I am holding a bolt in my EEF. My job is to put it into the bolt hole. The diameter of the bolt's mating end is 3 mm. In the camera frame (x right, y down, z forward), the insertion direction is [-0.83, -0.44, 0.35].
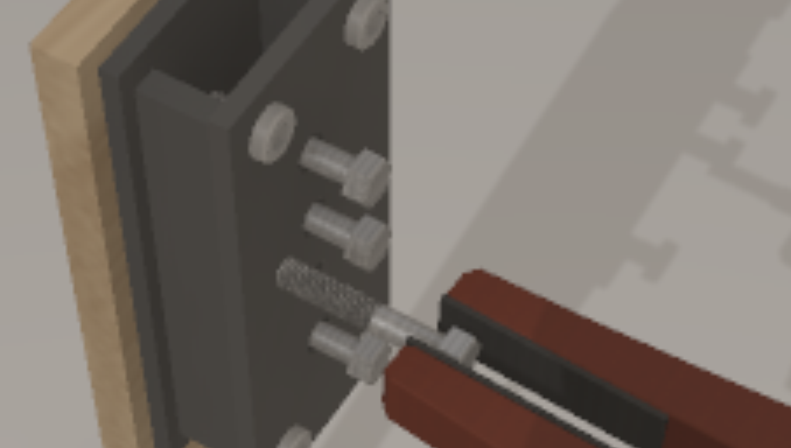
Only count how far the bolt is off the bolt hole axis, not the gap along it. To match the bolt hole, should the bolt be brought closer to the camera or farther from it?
Farther
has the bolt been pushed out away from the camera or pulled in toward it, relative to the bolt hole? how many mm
pulled in toward the camera, 24.5 mm
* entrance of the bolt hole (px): [316, 278]
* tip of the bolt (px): [283, 271]
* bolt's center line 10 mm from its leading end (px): [378, 319]
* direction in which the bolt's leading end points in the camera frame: [-0.84, -0.45, 0.31]
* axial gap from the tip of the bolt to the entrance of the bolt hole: 5.8 mm
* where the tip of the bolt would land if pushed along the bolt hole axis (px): [230, 244]
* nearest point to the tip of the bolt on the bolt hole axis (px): [365, 301]
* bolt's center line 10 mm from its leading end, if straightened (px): [377, 317]
